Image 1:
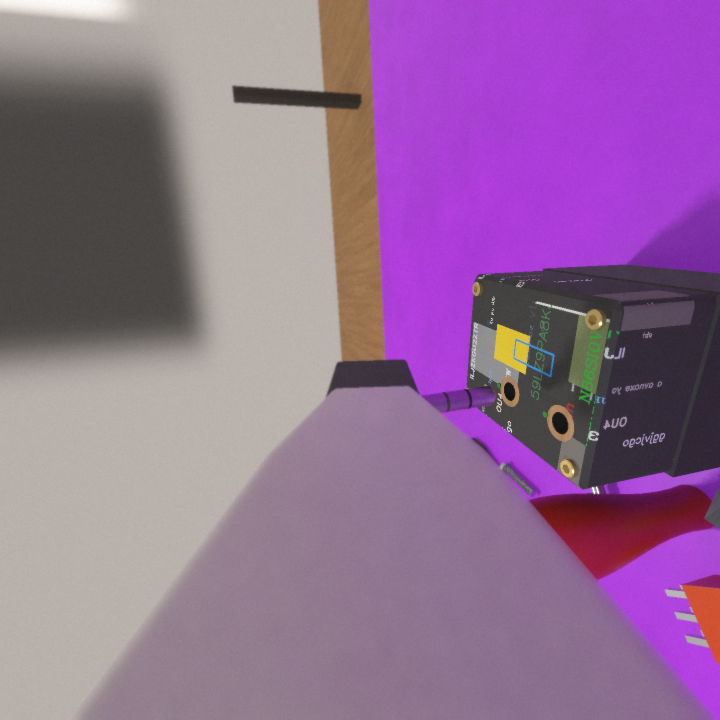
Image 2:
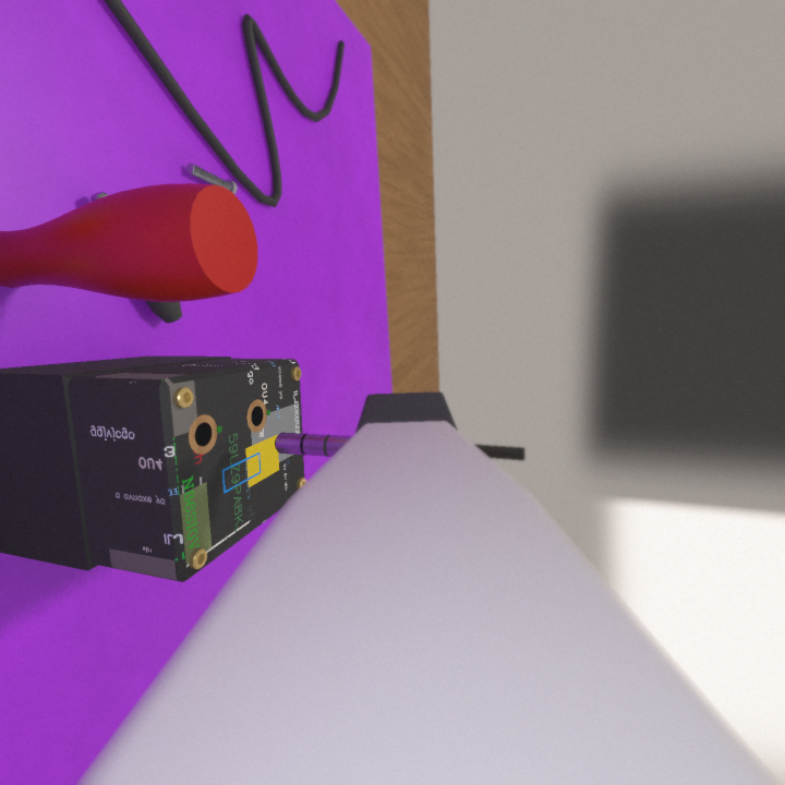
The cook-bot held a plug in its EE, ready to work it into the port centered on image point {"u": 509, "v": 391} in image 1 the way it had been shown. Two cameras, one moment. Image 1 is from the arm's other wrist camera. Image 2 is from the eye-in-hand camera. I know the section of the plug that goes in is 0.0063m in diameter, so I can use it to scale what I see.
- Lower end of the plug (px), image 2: [278, 442]
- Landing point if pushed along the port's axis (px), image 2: [237, 439]
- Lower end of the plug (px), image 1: [492, 395]
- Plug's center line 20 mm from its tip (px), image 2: [339, 446]
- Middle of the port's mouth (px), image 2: [257, 416]

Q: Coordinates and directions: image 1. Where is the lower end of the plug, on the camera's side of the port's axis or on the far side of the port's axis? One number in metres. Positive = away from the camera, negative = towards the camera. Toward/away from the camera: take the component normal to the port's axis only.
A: -0.012

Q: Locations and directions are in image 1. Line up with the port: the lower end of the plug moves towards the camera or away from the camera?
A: Away
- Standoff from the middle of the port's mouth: 0.015 m
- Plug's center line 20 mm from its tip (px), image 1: [435, 403]
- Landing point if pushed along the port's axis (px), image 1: [531, 389]
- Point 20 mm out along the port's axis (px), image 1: [459, 398]
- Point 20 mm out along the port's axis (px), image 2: [310, 419]
